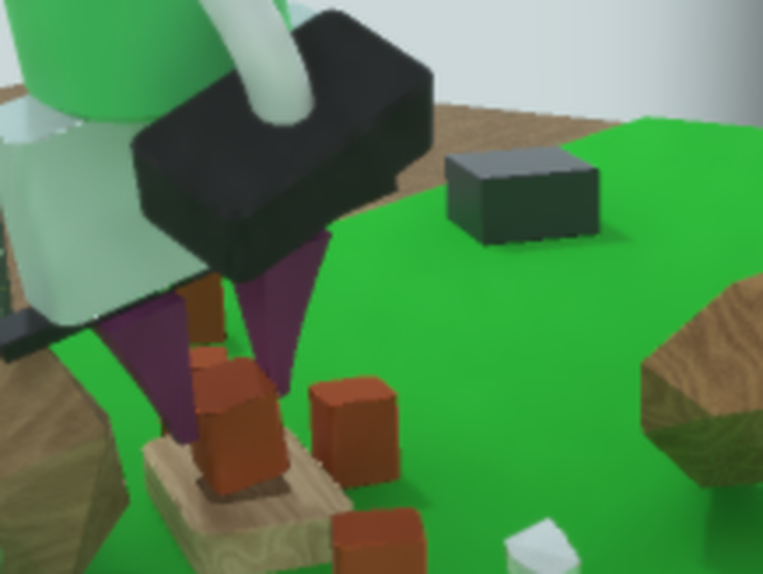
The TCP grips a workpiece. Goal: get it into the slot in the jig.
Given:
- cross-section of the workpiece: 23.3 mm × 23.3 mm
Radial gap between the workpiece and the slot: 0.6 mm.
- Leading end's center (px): (241, 464)
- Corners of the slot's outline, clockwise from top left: (192, 477), (273, 465), (296, 493), (211, 506)
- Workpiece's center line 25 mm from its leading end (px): (227, 392)
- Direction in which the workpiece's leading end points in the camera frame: [0.07, 0.79, 0.61]
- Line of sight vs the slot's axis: 69°
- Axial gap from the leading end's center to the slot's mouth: 6.4 mm
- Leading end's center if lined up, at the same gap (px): (241, 464)
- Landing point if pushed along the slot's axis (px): (243, 485)
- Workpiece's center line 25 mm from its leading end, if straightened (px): (235, 381)
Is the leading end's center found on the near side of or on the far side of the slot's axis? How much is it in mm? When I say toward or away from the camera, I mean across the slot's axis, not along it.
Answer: Hard to tell from this view: probably between 7.0 mm to the near side and 6.0 mm to the far side. I'd look again from closer, or from another side.
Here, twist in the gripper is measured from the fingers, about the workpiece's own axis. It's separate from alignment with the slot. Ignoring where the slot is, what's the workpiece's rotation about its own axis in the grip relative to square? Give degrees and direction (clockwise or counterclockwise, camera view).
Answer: 11° clockwise
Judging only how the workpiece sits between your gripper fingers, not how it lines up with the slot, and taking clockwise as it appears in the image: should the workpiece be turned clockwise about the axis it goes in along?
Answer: No
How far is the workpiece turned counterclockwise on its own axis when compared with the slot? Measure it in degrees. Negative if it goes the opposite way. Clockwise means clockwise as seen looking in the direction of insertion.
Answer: 7
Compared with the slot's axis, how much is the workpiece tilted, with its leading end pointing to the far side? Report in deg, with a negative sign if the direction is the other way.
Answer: 15
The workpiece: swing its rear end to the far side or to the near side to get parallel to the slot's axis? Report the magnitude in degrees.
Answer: Far side, 15°
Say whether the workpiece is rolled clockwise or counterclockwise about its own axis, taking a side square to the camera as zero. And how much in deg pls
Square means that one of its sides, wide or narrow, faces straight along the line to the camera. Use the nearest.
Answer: Counterclockwise, 16°
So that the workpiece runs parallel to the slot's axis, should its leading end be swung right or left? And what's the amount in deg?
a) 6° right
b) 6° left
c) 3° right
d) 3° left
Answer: b
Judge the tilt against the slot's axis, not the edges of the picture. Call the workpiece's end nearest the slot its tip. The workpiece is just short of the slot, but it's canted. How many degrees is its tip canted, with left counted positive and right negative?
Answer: -6°
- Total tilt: 16°
